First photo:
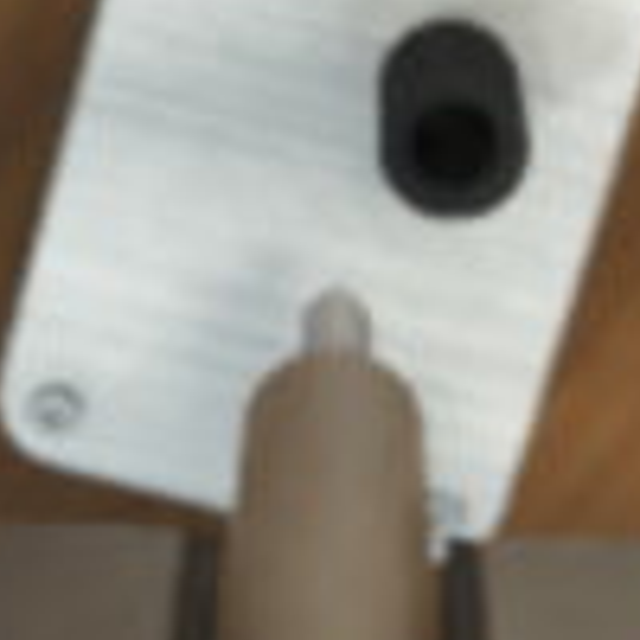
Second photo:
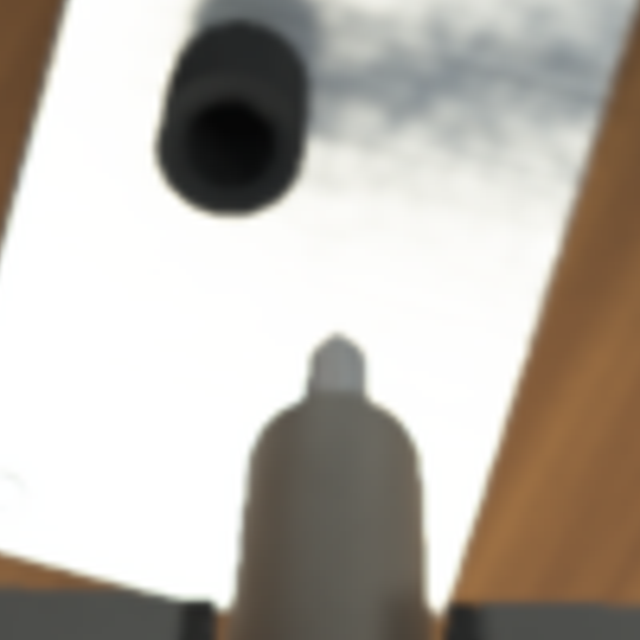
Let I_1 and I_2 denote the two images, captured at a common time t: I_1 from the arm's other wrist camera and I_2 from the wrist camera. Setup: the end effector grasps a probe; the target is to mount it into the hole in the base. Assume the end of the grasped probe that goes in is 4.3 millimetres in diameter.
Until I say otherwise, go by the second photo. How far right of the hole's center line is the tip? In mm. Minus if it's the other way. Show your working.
Tip at (338, 332), hole at (229, 147)
Gap along the axis ≈ 36.8 mm
Pushed straight in, it lands at (342, 171)
Its miss has a component of 114.8 px right
Scale that way ≈ 13.16 px/mm
Offset = 114.8 / 13.16 = 8.7 mm
Answer: +8.7
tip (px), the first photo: (337, 288)
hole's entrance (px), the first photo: (454, 149)
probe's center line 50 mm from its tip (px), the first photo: (328, 629)
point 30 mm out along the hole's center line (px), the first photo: (466, 280)
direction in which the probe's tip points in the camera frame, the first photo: [0.01, -0.28, 0.96]
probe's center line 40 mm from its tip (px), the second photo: (331, 585)
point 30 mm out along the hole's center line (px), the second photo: (210, 271)
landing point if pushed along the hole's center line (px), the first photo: (341, 125)

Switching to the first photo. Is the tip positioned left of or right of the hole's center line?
left

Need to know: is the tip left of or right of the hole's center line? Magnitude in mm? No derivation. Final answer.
left, 8.5 mm
